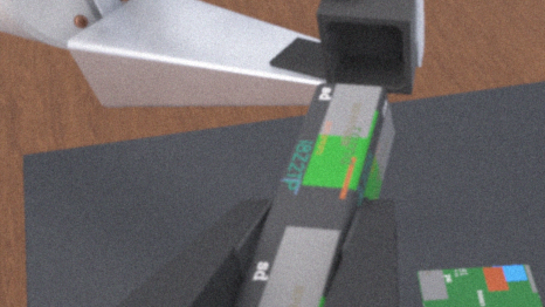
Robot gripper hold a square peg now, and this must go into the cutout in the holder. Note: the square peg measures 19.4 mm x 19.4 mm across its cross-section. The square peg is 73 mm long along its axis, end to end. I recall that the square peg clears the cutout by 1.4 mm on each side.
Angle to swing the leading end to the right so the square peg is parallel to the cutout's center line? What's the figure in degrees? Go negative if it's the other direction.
-3
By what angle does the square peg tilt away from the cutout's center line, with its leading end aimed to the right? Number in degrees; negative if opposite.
3
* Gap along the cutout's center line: 21 mm
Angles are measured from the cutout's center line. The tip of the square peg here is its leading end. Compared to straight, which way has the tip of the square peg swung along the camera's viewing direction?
Toward the camera
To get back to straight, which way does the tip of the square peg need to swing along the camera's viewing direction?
Away from the camera
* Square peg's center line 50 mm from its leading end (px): (309, 262)
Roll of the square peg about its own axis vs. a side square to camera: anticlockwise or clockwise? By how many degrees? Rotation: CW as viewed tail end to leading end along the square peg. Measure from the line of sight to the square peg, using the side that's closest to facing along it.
Anticlockwise, 22°
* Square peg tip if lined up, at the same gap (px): (356, 101)
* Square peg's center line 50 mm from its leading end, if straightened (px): (324, 252)
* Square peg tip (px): (357, 110)
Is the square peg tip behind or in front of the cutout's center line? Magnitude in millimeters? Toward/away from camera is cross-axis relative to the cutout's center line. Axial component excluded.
Behind, 3 mm
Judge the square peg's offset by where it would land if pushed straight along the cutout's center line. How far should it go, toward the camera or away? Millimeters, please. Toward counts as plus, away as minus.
+3 mm
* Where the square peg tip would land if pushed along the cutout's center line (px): (367, 65)
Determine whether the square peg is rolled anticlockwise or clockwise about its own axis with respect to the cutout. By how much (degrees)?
Anticlockwise, 4°
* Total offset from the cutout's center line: 3 mm
